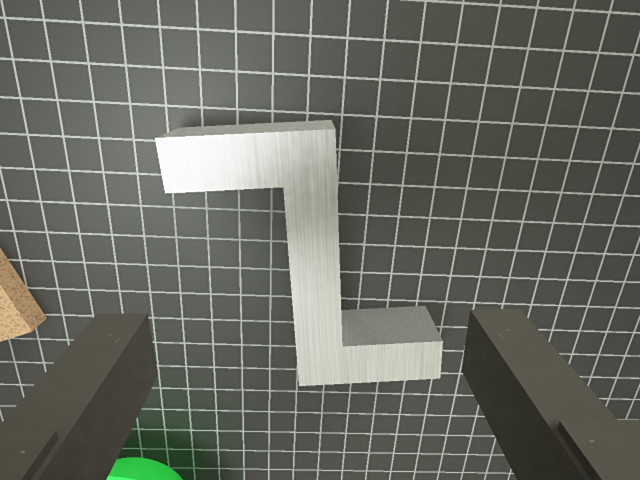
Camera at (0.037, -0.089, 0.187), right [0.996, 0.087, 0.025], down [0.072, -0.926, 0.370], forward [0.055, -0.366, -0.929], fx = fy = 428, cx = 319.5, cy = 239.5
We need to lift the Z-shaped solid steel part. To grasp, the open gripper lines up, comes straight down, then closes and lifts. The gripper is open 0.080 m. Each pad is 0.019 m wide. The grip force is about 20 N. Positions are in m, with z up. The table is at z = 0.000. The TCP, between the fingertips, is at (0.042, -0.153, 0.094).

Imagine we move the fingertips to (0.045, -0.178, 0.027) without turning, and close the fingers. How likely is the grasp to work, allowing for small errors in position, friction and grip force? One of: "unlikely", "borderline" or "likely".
likely
